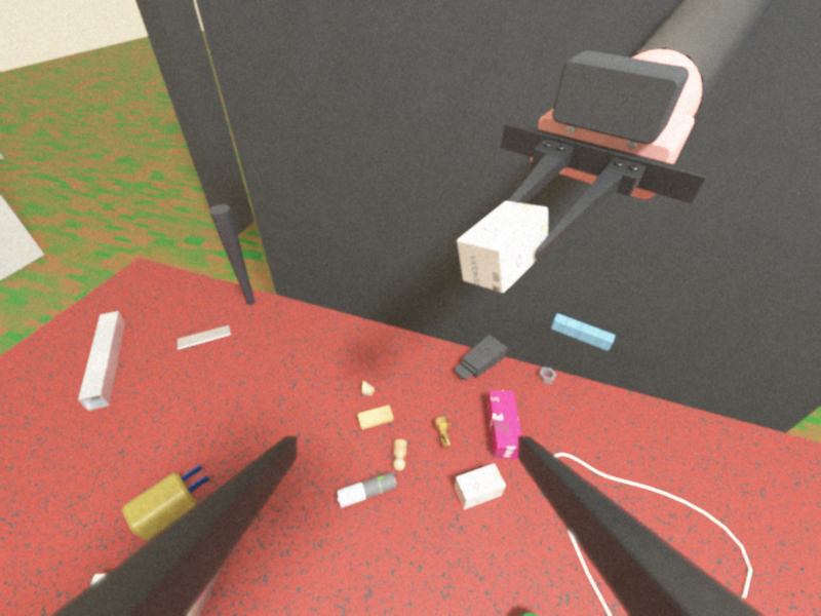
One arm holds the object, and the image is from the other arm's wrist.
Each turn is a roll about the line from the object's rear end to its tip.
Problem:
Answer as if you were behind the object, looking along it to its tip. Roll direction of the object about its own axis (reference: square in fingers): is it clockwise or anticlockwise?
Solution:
Clockwise
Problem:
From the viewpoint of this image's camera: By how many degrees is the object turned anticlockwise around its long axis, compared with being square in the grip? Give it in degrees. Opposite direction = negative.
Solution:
+14
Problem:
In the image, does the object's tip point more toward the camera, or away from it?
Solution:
Toward
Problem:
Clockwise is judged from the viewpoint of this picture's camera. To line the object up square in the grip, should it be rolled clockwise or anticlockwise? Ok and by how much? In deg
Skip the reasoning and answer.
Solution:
Clockwise, 14 degrees
